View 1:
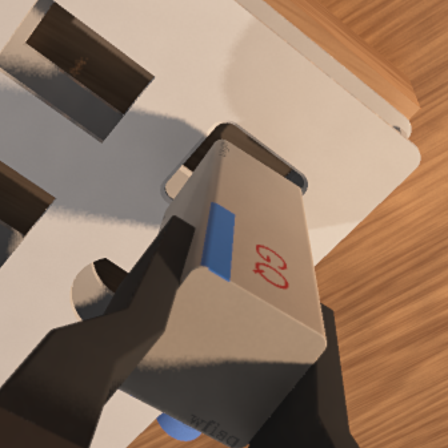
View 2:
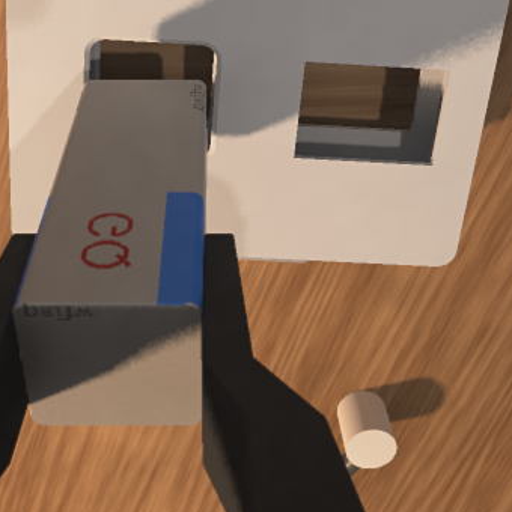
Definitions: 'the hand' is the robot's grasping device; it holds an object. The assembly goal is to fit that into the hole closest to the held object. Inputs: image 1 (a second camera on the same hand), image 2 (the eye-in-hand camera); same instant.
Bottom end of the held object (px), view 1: [233, 203]
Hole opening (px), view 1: [233, 187]
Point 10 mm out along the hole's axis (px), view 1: [229, 205]
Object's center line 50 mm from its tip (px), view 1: [224, 309]
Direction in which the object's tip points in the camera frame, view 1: [-0.07, -0.24, 0.97]
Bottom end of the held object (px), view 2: [147, 130]
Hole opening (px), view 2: [151, 102]
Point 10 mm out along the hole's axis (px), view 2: [148, 119]
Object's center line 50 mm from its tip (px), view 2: [123, 290]
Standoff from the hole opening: 11.4 mm
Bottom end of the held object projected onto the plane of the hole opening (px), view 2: [150, 110]
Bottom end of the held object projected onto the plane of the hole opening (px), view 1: [238, 182]
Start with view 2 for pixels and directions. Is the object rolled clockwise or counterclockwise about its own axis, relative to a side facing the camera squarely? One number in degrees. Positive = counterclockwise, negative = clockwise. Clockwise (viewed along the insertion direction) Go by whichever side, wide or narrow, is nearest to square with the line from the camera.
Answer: 9.4
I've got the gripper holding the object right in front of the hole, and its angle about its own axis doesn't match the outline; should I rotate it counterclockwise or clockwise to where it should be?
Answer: Rotate it 4.0° clockwise.
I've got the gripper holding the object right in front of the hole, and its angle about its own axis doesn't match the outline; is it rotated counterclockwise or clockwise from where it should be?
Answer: It's rotated 4.0° counterclockwise from where it should be.
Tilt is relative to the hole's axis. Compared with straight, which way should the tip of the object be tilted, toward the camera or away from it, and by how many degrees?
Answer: Away from the camera, 8.6°
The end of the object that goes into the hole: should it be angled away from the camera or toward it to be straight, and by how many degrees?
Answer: Away from the camera, 8.6°
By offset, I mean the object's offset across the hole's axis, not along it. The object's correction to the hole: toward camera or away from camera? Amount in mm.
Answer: Toward camera, 2.3 mm.
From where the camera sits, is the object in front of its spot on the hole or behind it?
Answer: behind
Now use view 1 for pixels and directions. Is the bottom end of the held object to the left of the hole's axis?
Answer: No
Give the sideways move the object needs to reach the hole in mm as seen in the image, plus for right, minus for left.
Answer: -1.1 mm
